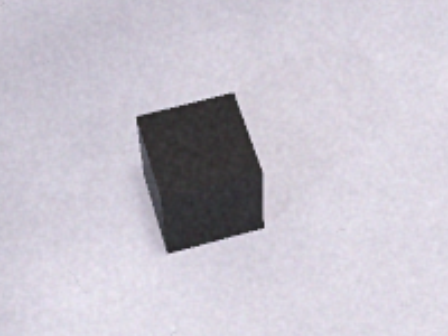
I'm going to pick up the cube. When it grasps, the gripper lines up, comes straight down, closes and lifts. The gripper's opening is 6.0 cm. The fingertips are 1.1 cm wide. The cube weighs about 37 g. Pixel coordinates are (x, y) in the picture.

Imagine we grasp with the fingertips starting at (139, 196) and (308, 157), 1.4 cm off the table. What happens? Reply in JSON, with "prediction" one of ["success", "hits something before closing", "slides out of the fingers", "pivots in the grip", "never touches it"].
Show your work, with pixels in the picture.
Way in: clear.
The fingers overlap it by 2.1 cm from their tips.
Width at the pads: 3.4 cm
Once gripped, the pads press on it head-on.
Weight: about 37 g
Center of mass: (200, 173), 0.1 cm horizontally from the middle of where it's gripped
The pads can hold that.
Answer: {"prediction": "success"}
